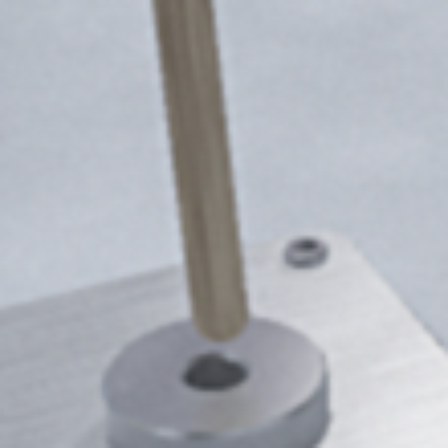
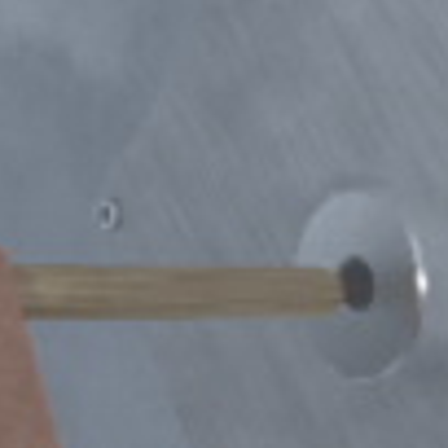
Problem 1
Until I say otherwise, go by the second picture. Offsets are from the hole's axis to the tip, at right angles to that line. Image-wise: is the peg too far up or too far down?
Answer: Too far down

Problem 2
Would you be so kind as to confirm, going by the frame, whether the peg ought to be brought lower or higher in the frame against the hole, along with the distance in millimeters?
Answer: Higher, 0.6 mm

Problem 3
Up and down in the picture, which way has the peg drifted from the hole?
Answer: Down

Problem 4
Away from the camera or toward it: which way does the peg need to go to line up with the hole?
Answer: away

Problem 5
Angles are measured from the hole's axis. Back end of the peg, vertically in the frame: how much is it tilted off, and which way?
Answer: 2.4°, up

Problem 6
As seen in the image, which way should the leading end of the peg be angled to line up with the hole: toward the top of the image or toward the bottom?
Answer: top
